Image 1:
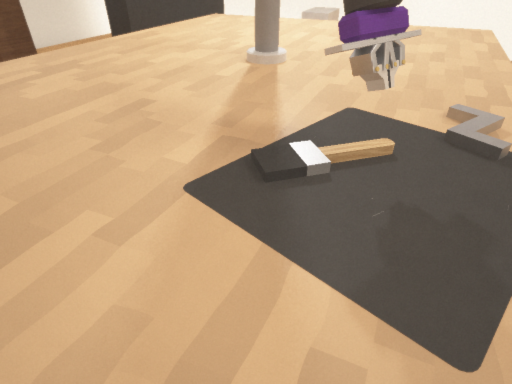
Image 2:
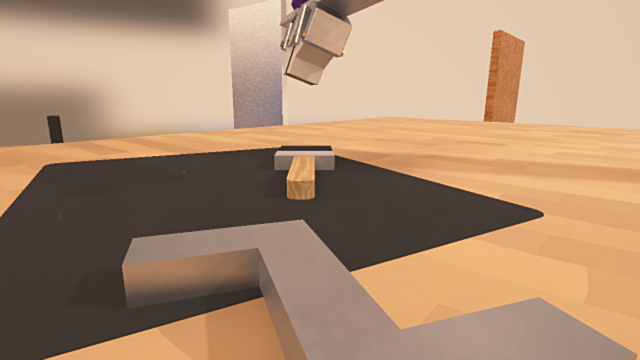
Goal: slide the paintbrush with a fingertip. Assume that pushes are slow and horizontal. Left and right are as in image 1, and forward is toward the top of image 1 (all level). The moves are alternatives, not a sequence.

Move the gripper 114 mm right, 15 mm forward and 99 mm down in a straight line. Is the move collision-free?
No

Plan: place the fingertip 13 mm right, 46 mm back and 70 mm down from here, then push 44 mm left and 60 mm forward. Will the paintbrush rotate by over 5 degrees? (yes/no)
yes

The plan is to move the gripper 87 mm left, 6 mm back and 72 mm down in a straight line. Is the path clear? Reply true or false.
false

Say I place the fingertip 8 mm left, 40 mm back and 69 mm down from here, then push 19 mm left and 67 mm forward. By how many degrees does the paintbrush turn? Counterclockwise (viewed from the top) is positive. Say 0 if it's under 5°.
39

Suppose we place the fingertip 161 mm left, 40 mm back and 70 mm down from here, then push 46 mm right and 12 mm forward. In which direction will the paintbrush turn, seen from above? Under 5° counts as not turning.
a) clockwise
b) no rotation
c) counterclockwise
b

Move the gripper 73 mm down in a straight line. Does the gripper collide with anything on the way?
Yes
